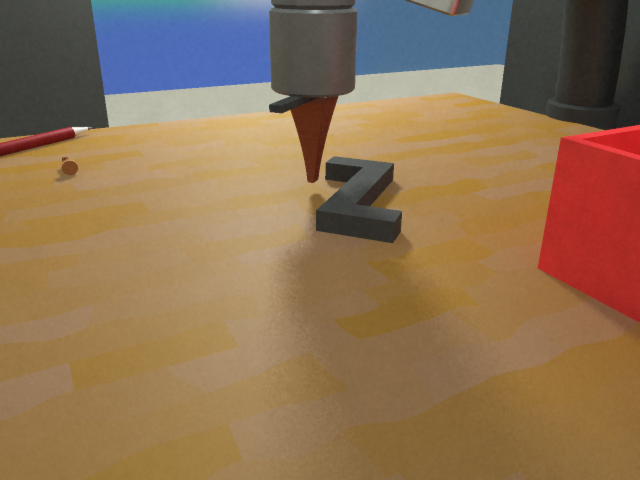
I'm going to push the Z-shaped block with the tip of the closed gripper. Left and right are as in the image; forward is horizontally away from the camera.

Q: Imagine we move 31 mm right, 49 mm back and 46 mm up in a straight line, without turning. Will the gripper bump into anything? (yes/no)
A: no
